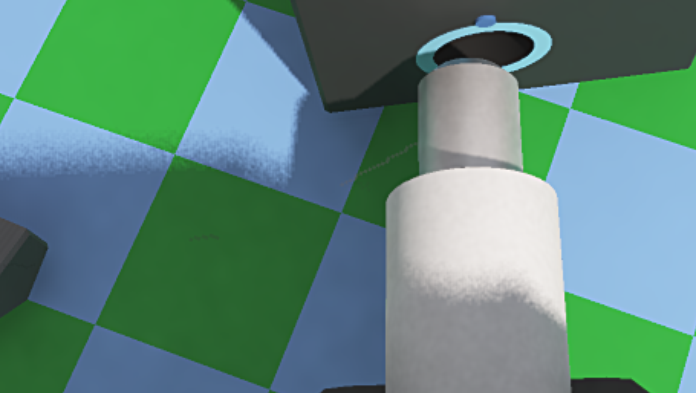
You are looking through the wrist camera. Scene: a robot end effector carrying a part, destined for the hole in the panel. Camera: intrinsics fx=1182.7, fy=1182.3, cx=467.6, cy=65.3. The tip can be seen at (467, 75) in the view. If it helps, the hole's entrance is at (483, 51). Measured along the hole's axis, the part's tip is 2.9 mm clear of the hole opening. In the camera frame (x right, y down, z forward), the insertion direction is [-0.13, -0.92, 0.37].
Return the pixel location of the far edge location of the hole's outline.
(486, 70)
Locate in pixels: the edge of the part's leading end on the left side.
(433, 77)
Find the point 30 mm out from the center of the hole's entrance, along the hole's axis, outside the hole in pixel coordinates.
(528, 346)
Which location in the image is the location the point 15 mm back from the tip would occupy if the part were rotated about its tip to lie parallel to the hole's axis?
(488, 219)
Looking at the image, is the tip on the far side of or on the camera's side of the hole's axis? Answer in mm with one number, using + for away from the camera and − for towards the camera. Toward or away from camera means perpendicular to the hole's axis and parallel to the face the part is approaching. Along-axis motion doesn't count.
-2
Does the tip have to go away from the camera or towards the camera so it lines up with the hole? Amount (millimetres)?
2 mm away
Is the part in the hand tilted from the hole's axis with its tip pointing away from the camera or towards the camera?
away
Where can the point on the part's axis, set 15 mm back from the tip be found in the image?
(472, 213)
